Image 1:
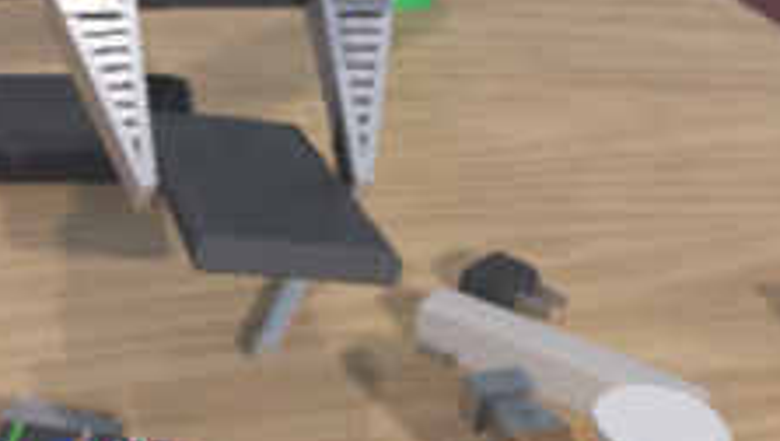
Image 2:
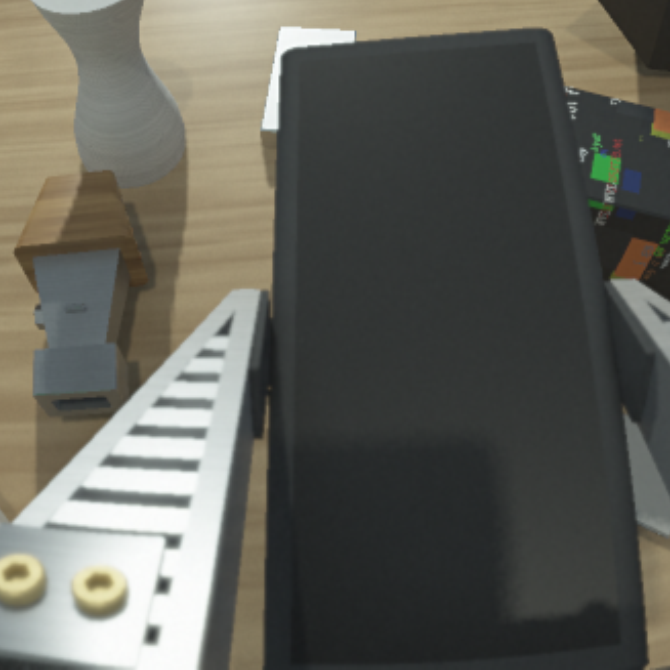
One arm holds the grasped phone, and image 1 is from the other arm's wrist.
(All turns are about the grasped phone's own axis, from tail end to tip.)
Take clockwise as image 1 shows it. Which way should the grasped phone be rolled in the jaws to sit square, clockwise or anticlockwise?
Anticlockwise
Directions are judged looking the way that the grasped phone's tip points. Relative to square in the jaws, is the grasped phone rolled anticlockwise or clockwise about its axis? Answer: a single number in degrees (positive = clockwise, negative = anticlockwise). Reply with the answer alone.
-7
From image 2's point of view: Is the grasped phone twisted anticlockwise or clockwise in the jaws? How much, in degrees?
Anticlockwise, 7°
